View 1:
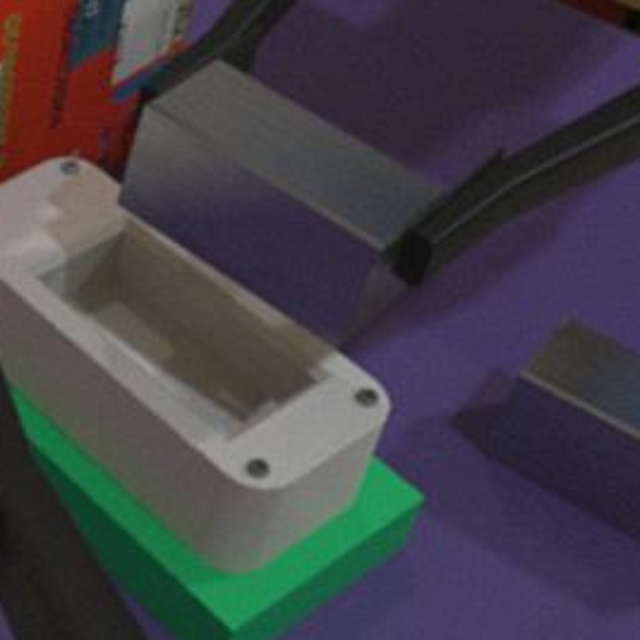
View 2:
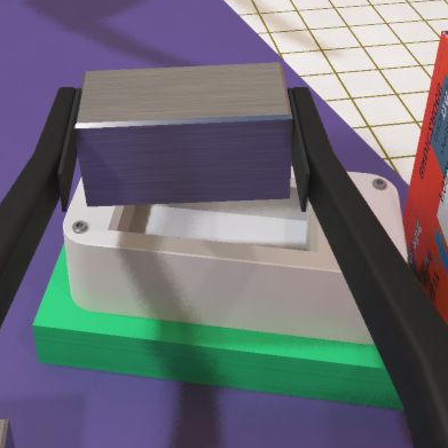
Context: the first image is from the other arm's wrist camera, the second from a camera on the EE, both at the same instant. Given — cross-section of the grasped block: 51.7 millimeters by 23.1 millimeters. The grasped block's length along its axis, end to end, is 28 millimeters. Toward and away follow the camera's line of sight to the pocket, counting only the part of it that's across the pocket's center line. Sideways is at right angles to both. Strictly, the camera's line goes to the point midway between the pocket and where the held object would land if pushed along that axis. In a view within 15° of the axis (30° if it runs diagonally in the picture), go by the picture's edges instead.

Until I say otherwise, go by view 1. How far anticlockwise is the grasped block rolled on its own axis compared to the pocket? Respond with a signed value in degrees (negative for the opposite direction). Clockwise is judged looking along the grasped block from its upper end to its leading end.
8.3
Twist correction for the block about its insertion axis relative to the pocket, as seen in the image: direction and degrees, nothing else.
clockwise 8.3°
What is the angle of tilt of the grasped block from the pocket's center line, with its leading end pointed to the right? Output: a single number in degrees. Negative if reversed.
-4.0
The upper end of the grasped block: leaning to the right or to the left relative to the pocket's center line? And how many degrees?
4.0° right
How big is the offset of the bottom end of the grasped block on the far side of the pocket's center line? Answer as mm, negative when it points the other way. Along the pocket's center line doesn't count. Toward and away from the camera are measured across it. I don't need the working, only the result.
5
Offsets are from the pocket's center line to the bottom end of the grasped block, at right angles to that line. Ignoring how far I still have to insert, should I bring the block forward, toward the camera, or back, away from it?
I should bring it forward.
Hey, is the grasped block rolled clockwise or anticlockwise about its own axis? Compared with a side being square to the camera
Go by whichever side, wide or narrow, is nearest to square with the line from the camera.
Clockwise
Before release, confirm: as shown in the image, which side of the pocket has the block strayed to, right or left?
Right
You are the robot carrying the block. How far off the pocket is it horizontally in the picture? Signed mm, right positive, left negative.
+12 mm
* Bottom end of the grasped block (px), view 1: (254, 250)
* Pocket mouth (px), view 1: (173, 320)
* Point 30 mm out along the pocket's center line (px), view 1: (198, 214)
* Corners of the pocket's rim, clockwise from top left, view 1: (37, 271), (126, 223), (319, 374), (227, 432)
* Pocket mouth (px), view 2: (216, 203)
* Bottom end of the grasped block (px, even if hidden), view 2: (188, 173)
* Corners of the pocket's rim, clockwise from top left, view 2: (134, 166), (310, 183), (310, 246), (116, 225)
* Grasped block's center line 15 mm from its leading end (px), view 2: (184, 130)
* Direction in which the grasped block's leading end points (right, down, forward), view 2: [0.05, 0.83, 0.56]
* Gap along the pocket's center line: 20 mm
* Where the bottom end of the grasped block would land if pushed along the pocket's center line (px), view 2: (187, 227)
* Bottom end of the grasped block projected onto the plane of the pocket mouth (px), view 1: (236, 318)
